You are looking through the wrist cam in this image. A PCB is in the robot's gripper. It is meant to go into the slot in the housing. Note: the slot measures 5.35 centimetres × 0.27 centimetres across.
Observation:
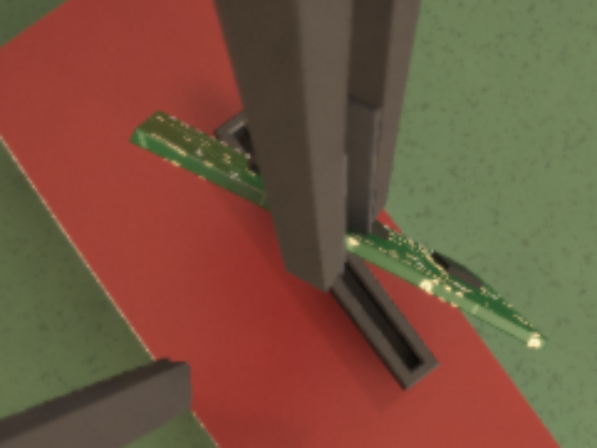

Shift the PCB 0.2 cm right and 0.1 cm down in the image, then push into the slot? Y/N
No. Swing the PCB's tail end 4° left and 22° up in the image, pivoting on its leading end. Roll it 27° clockwise, as seen from its tail end. Then make that move, and slide it straight in.

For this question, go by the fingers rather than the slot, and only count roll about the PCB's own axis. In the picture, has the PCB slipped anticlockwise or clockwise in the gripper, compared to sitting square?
anticlockwise

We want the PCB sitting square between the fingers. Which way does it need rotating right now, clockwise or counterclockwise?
It needs rotating clockwise, by 13°.
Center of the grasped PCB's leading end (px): [320, 197]
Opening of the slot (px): [325, 244]
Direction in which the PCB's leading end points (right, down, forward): [-0.12, -0.30, 0.95]

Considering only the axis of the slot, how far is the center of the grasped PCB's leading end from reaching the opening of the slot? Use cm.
Can't tell exactly from nearly end-on: probably 1.7 to 3.4 cm. A look from the side would help.
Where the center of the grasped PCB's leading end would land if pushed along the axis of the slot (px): [313, 236]
